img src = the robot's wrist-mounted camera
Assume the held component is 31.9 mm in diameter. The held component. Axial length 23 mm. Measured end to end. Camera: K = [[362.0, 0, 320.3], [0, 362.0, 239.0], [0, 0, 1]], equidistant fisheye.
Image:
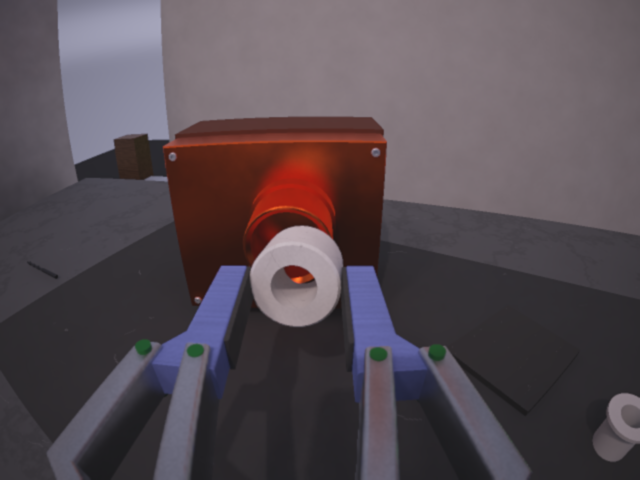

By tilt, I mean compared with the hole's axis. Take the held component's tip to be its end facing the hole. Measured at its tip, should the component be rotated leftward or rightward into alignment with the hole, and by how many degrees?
Leftward, 7°

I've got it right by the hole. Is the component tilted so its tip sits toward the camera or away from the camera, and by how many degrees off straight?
Tip away from the camera, 11°

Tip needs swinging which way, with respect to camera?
Toward the camera.

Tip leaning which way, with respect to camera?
Away from the camera.

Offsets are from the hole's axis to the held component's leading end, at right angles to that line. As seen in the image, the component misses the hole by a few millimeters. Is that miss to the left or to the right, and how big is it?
To the right, 7 mm

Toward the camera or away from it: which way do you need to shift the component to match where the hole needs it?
Away
